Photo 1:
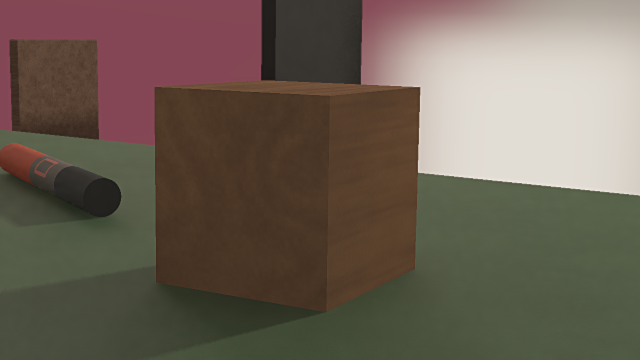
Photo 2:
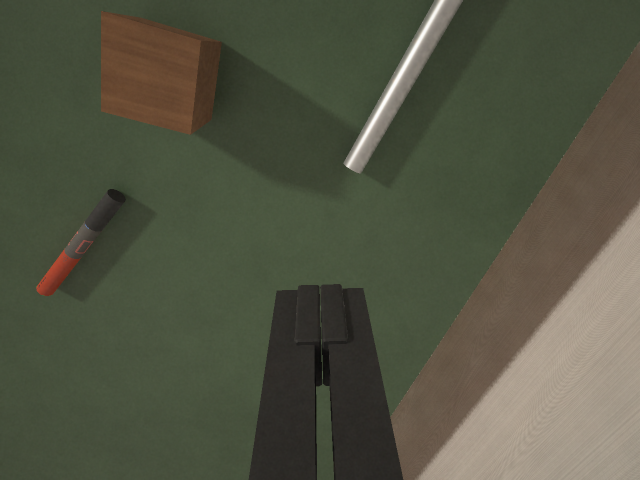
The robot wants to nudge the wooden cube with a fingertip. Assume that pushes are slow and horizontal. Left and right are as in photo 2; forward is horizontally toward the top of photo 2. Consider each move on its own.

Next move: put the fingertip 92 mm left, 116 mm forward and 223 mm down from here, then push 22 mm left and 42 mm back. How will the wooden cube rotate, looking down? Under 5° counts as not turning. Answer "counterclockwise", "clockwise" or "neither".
counterclockwise

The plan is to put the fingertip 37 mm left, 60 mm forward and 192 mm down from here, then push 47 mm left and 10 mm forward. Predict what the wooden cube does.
It slides, and turns counterclockwise by about 20° (seen from above).
